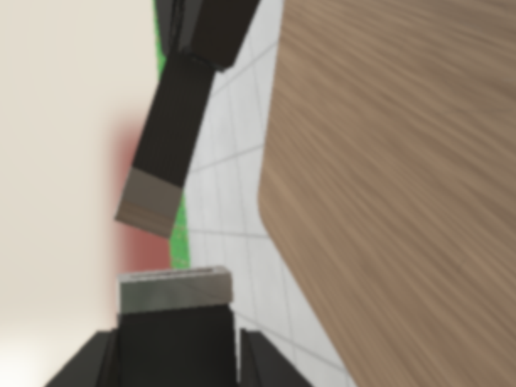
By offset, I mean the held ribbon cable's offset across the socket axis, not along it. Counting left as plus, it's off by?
5.6 mm
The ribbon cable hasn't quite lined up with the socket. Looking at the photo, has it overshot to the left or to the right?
It has overshot to the left.
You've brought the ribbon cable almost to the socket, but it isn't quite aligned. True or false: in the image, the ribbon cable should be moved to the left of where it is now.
False
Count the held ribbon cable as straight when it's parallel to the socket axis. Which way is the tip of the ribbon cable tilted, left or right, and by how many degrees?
Left, 19 degrees
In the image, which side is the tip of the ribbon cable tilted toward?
Left
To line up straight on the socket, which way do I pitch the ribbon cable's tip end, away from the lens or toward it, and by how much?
Away from the lens, 10°
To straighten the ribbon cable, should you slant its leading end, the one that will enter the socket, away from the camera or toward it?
away
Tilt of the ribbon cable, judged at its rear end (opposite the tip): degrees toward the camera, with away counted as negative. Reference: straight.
-10°
